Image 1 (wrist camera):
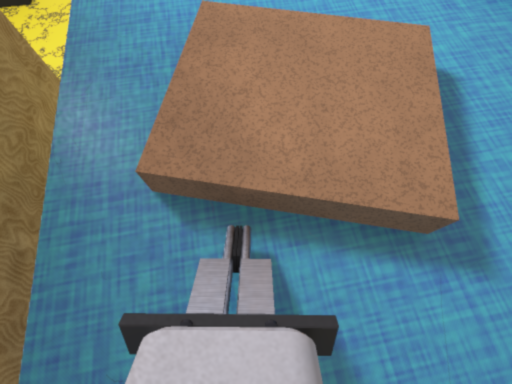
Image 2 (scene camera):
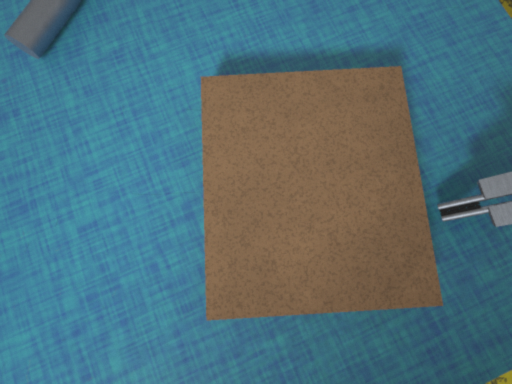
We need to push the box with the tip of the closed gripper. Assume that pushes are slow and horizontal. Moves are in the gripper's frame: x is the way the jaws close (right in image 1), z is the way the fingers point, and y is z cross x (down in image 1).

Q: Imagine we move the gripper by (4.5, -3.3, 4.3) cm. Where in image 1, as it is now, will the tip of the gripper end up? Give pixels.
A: (302, 162)

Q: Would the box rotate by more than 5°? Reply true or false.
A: true

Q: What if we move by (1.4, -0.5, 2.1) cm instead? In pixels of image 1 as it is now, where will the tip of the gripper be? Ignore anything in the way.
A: (261, 210)
